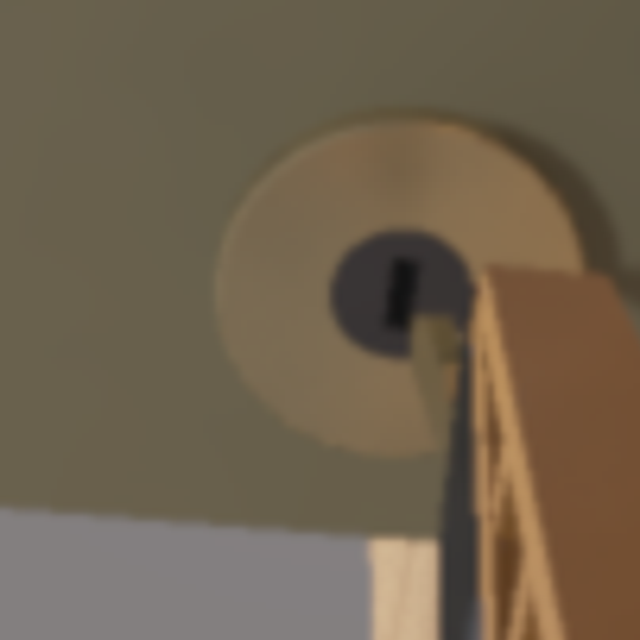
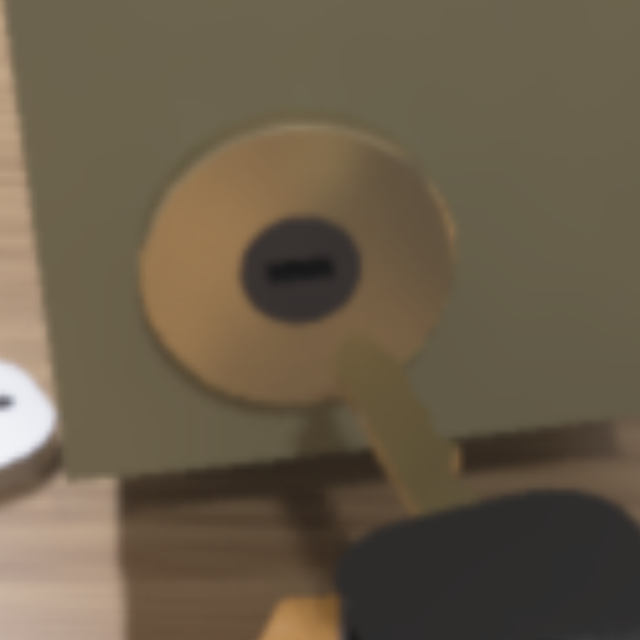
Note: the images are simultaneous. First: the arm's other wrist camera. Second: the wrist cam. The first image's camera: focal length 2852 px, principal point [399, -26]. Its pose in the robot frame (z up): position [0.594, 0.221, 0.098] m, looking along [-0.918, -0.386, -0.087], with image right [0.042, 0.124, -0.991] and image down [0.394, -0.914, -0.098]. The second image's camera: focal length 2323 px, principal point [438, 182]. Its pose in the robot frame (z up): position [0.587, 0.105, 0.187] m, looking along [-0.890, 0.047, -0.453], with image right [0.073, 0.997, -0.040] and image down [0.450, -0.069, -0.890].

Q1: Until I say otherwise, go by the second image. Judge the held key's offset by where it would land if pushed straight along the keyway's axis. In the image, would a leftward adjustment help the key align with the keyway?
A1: Yes

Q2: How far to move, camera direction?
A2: 1.3 mm toward the camera.

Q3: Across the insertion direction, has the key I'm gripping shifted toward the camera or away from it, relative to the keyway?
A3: It has shifted away from the camera.

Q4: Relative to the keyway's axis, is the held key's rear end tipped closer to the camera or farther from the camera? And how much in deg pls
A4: Farther, 3°

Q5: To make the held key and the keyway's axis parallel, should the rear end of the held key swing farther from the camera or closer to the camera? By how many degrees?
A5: Closer, 3°

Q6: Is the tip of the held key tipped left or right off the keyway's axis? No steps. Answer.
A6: Left

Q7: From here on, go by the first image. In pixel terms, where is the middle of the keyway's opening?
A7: [402, 294]

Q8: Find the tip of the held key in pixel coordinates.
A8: [427, 328]

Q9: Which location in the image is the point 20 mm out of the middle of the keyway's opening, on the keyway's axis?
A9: [415, 402]

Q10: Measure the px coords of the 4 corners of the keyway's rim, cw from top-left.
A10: [392, 257], [421, 259], [411, 331], [382, 328]

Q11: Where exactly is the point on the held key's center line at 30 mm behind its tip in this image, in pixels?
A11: [471, 443]

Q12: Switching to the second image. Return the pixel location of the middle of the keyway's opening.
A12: [300, 270]

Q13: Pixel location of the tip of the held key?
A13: [355, 345]

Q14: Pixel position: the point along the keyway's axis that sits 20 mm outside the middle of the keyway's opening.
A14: [321, 373]

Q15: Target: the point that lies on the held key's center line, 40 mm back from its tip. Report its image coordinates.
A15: [501, 590]

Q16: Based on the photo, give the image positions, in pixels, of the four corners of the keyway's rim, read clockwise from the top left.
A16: [265, 263], [333, 255], [334, 277], [267, 284]

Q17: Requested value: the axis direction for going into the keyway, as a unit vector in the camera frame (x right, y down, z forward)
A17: [-0.15, -0.44, 0.88]

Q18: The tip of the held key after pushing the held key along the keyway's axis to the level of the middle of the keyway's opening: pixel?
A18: [339, 273]

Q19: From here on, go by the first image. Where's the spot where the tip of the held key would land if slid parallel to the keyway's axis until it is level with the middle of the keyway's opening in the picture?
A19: [416, 254]
